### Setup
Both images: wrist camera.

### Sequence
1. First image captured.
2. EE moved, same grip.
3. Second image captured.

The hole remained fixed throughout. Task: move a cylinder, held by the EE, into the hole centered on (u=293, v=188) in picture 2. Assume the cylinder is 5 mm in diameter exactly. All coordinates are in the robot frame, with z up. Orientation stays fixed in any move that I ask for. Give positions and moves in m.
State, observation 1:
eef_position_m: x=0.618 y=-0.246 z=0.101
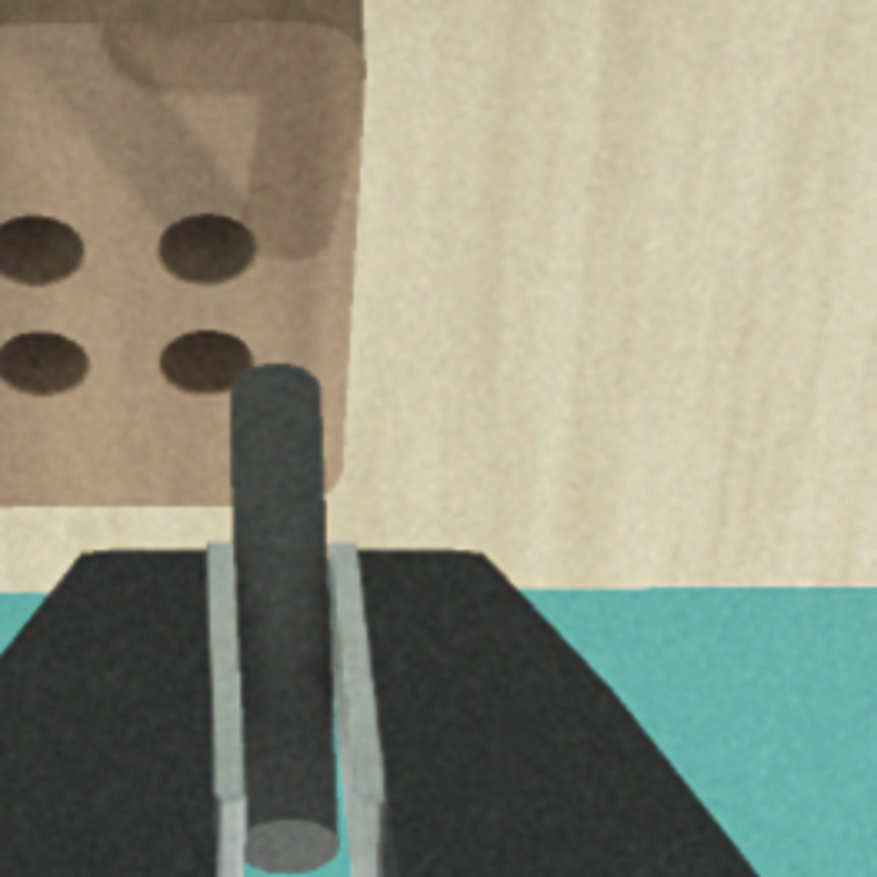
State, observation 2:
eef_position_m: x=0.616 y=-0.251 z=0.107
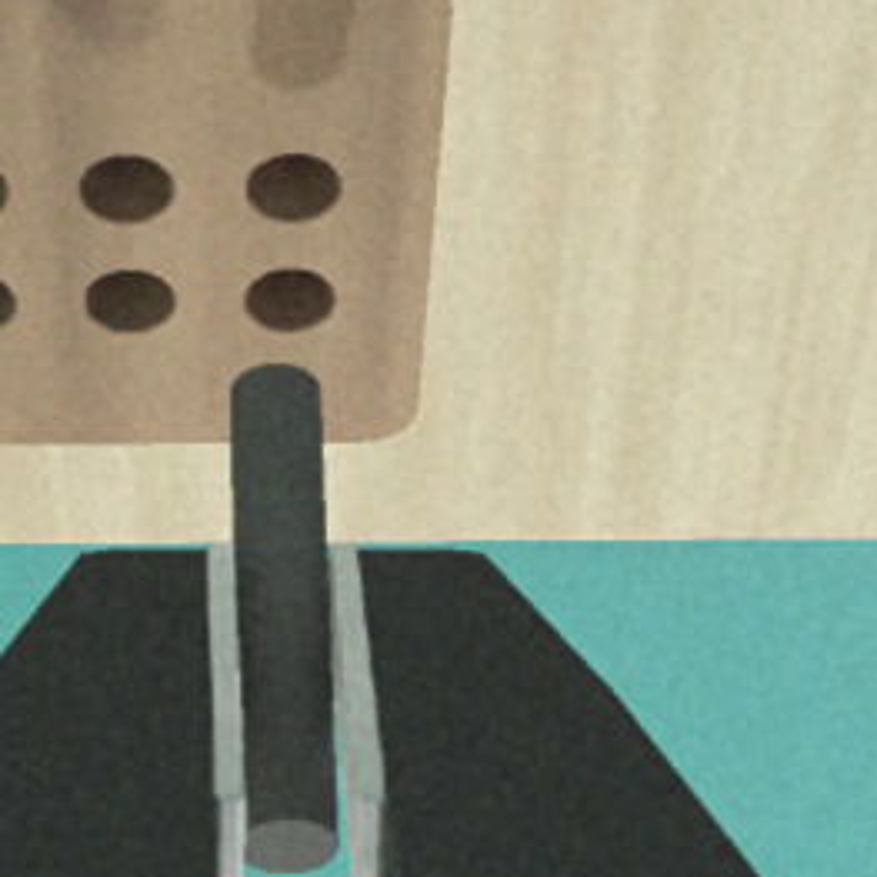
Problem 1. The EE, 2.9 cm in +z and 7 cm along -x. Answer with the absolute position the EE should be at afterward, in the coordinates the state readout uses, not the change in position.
x=0.546 y=-0.251 z=0.136

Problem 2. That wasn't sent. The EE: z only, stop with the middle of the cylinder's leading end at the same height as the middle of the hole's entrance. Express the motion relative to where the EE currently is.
x=0.000 y=0.000 z=-0.013
